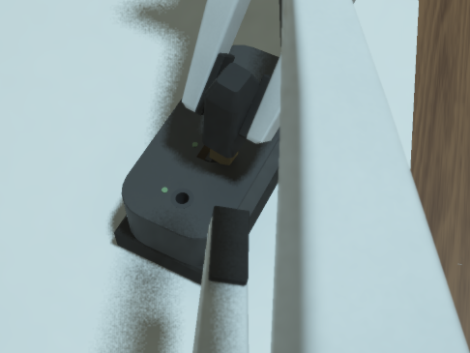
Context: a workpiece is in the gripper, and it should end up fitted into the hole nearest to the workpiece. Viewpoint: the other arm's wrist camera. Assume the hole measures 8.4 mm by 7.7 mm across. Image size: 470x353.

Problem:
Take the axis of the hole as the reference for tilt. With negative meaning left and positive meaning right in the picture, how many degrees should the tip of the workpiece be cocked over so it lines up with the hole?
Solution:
4°
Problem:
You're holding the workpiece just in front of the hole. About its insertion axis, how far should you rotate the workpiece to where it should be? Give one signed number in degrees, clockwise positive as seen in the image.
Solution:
-5°
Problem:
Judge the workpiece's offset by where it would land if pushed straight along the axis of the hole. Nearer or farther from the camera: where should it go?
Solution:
farther
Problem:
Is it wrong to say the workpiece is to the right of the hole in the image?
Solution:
No
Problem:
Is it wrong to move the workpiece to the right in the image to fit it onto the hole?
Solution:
Yes
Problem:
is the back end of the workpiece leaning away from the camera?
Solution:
no
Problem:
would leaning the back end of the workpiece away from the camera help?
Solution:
yes
